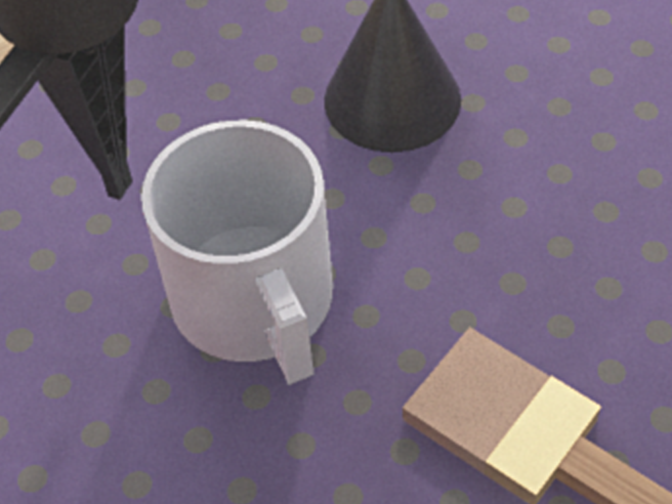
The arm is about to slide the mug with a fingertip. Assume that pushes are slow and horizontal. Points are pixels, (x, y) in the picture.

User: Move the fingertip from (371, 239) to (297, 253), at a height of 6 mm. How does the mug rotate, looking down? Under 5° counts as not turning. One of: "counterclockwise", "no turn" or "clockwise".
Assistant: counterclockwise
